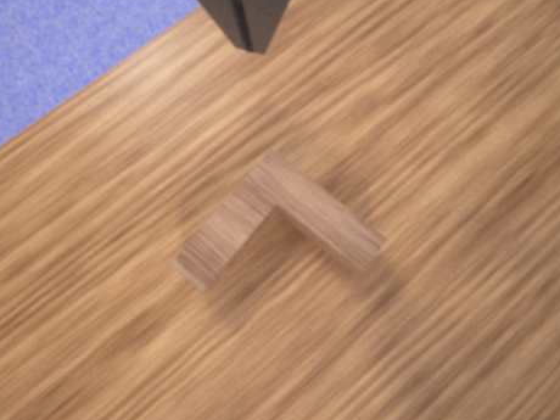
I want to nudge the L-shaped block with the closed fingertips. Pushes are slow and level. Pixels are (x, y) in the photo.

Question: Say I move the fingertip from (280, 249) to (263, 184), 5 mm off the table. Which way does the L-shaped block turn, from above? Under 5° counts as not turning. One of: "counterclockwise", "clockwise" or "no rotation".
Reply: clockwise
